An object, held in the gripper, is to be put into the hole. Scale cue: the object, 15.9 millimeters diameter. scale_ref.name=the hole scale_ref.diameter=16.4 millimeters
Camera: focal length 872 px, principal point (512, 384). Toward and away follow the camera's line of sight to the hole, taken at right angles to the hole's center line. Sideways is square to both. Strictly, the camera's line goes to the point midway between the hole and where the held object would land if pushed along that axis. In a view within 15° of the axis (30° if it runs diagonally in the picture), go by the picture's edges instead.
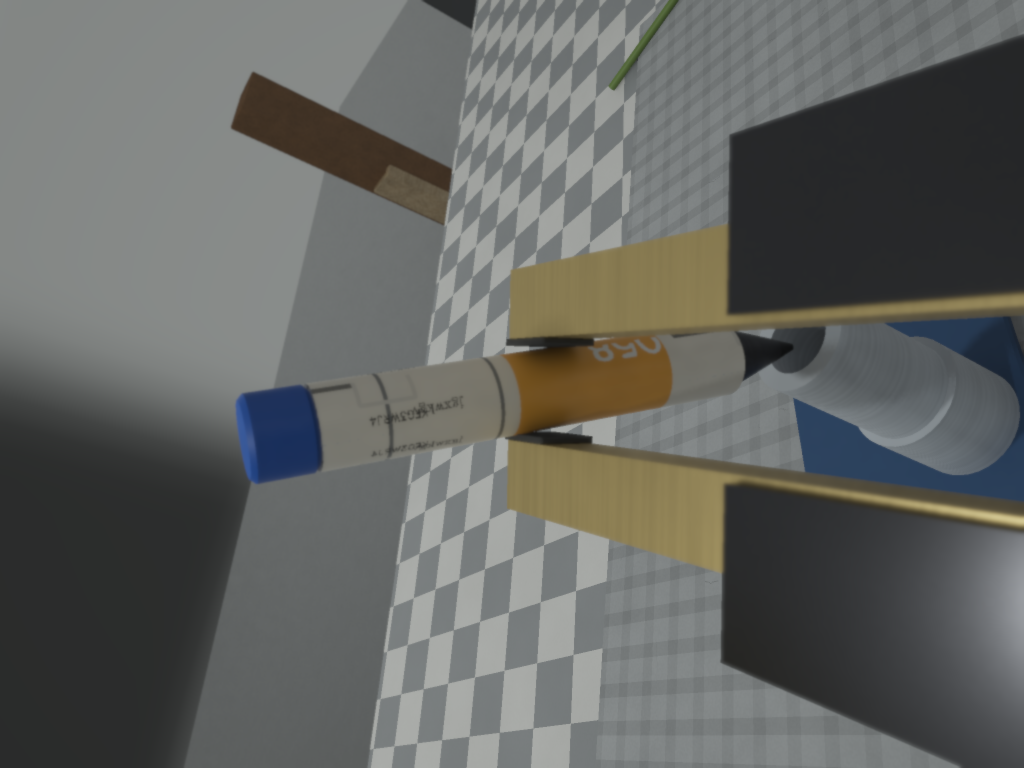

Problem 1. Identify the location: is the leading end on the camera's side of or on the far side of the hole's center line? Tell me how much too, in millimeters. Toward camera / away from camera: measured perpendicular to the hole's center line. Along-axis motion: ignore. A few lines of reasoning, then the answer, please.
Leading end at (791, 347), hole at (796, 339)
Gap along the axis ≈ 2.2 mm
Pushed straight in, it lands at (798, 350)
Its miss has a component of 6.5 px towards the camera
Scale that way ≈ 3.05 px/mm
Offset = 6.5 / 3.05 = 2.1 mm
=> 2.1 mm to the camera's side

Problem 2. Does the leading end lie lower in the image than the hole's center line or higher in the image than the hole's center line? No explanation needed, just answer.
lower

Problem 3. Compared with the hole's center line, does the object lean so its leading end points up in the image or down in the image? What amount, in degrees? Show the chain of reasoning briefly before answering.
Leading end at (791, 347)
50 mm back along its center line: (597, 379)
If it were straight, that would be at (616, 263)
The difference has a component of 113.2 px down in the image
At about 4.99 px/mm, that's 113.2 / 4.99 = 22.7 mm
Its back end leans asin(22.7 / 50) = 27° that way, so its leading end points up in the image
=> 27° up

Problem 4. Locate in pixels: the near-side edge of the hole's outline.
(819, 350)

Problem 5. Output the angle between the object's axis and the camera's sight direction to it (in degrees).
50

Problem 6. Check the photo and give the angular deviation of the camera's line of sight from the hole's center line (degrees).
48

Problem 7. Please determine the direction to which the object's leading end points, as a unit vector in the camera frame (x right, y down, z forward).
[0.91, -0.15, 0.38]

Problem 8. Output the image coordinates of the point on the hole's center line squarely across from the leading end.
(789, 336)
